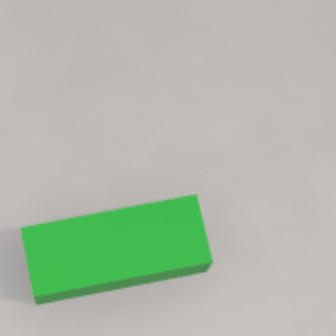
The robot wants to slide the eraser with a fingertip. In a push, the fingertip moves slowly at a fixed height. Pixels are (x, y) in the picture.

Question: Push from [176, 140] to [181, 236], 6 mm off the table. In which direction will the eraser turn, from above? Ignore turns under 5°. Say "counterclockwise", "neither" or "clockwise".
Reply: clockwise

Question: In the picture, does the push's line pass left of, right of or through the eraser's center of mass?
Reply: Right of it

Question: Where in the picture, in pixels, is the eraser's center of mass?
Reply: [115, 250]
